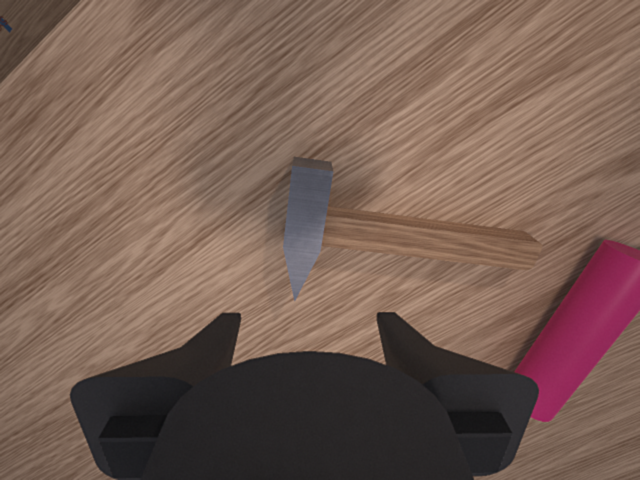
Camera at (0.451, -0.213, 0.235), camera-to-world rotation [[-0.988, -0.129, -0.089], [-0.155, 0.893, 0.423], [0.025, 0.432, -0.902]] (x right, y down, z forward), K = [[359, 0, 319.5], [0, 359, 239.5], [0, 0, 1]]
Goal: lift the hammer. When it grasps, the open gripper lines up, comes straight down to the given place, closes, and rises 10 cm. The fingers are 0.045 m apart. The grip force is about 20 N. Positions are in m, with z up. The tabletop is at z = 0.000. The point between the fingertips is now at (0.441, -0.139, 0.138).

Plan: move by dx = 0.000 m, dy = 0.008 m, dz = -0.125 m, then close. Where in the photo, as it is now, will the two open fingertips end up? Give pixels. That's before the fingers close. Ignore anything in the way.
(273, 206) and (342, 207)

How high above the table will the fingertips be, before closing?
0.014 m

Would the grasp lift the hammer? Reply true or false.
true
